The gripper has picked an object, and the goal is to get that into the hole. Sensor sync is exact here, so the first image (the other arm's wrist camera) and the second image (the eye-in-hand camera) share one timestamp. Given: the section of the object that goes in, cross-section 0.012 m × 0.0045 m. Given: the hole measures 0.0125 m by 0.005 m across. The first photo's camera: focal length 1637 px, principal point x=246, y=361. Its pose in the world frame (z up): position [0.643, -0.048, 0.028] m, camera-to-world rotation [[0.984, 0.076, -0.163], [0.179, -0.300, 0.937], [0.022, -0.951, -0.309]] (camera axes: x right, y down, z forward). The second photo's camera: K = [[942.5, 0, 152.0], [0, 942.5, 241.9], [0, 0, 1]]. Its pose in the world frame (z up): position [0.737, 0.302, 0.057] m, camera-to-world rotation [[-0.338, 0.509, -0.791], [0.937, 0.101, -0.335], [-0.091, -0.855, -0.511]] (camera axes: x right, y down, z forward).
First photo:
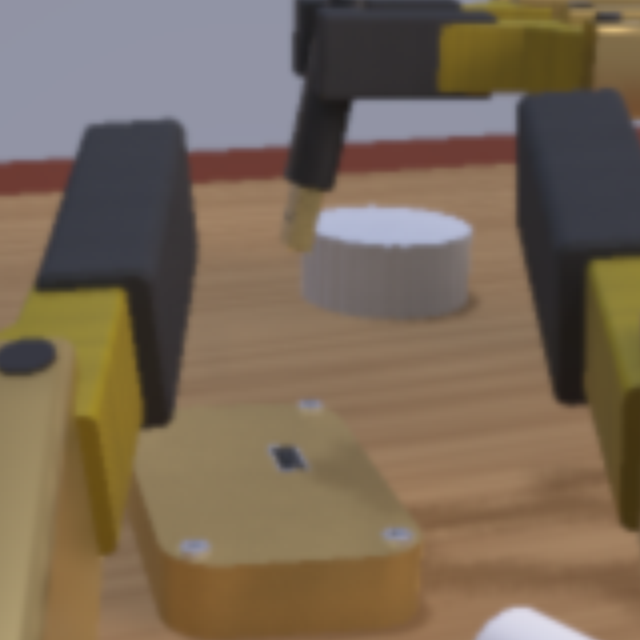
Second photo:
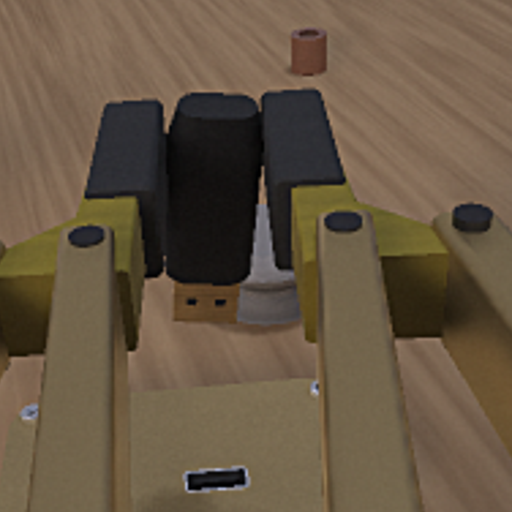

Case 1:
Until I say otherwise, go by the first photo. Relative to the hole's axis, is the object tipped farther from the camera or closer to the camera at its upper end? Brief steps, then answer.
If it were straight, the object would be seen about 76° from end-on
It's seen about 84° from end-on
Its upper end leans 84 - 76 = 8° farther from the camera, so its tip points closer to the camera
=> Farther
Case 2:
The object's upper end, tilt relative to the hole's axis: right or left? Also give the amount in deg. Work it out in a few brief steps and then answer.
Tip at x=294, y=247
30 mm back along its center line: x=328, y=91
If it were straight, that would be at x=299, y=89
The difference has a component of 28.9 px right
At about 5.37 px/mm, that's 28.9 / 5.37 = 5.4 mm
Its upper end leans asin(5.4 / 30) = 10° that way, so its tip points left
=> Right, 10 degrees
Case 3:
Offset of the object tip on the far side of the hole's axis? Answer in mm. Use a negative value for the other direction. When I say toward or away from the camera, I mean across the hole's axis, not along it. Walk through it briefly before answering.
The first photo: tip at x=294, y=247, hole at x=288, y=458
The second photo: tip at x=204, y=314, hole at x=216, y=479
Let g be the gap along the axis, d the offset away from the first photo's camera, and s the offset to the right in the first photo
s ≈ -0.1 mm
In the first photo it looks 40.2 mm out along the axis: 0.93 g + 0.36 d = 40.2
In the second photo it looks 0.1 mm across the axis (right is positive): 0.98 d - 0.2 s = 0.1
Solving: g = 43.2 mm, d = 0.1 mm
=> 0.1
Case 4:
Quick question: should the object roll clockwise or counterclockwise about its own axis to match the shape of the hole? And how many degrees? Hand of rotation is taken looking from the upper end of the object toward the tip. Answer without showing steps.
Counterclockwise, 4 degrees
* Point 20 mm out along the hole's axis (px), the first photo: x=291, y=362
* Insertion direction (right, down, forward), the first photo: [-0.02, 0.95, 0.31]
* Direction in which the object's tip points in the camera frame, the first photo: [-0.21, 0.96, 0.18]
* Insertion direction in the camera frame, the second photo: [0.09, 0.85, 0.51]
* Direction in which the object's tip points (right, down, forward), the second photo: [-0.01, 0.74, 0.68]
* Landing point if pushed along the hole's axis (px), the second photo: x=217, y=479
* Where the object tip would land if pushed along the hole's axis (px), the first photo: x=287, y=458
